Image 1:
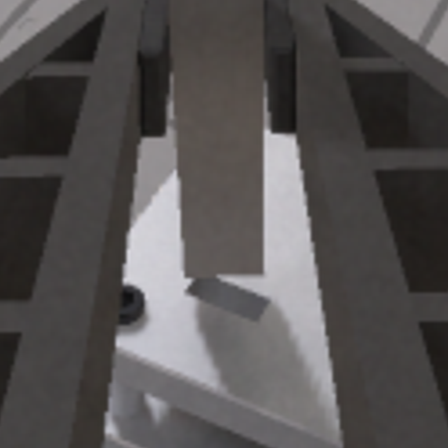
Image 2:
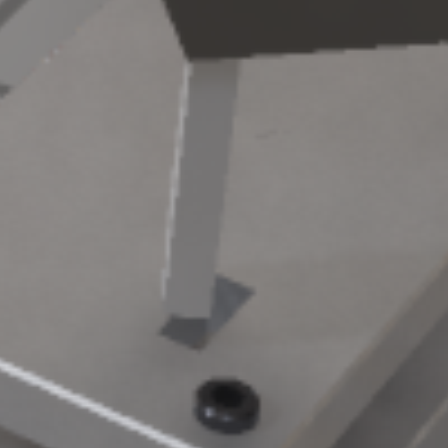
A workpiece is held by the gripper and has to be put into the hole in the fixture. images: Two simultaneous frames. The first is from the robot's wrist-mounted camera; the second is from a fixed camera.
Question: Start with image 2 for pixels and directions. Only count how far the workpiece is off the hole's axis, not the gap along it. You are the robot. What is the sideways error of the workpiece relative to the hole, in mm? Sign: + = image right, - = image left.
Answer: -2 mm
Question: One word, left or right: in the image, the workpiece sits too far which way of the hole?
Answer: left
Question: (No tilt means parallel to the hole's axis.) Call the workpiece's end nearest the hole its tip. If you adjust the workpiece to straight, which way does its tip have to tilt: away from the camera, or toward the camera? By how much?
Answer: Toward the camera, 2.7 degrees
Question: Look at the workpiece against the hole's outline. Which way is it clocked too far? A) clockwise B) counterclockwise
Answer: B
